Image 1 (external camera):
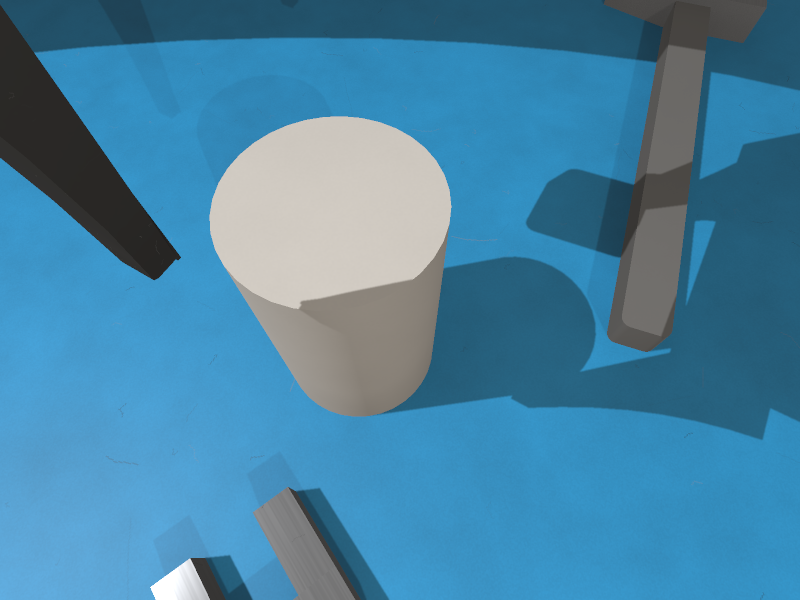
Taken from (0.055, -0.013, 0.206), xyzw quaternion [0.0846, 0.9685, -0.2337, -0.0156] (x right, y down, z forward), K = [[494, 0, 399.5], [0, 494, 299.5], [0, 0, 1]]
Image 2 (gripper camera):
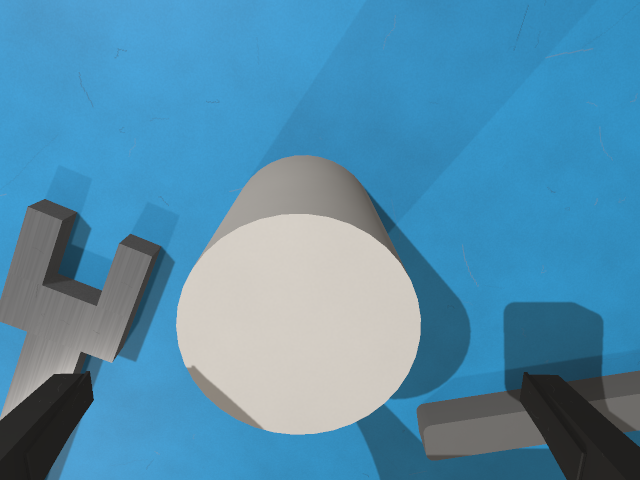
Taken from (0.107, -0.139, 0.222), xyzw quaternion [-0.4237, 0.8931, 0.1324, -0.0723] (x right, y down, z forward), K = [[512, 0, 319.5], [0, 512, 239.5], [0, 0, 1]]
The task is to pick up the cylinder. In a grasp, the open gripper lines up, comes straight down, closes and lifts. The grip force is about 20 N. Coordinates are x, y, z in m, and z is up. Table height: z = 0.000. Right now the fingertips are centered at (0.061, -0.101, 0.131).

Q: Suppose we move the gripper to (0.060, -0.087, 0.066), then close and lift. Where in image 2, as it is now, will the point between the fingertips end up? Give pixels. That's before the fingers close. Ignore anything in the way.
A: (278, 300)

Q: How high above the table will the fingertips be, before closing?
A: 0.066 m

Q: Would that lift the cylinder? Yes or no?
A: Yes

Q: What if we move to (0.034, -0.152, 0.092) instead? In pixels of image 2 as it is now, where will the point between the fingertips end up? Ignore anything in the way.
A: (518, 265)

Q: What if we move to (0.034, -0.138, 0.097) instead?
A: (482, 303)

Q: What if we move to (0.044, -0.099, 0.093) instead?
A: (341, 352)

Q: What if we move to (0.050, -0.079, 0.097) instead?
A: (272, 387)

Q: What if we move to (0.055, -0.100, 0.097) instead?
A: (320, 331)

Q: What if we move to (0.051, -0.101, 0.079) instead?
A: (331, 311)
